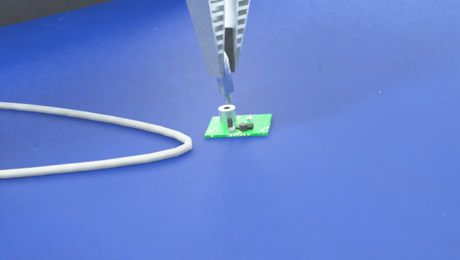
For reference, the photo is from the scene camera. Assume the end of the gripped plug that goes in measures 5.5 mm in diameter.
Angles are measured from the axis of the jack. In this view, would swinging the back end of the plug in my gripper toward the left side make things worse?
Yes
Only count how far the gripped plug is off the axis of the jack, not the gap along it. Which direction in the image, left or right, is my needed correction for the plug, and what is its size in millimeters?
Left, 2.4 mm
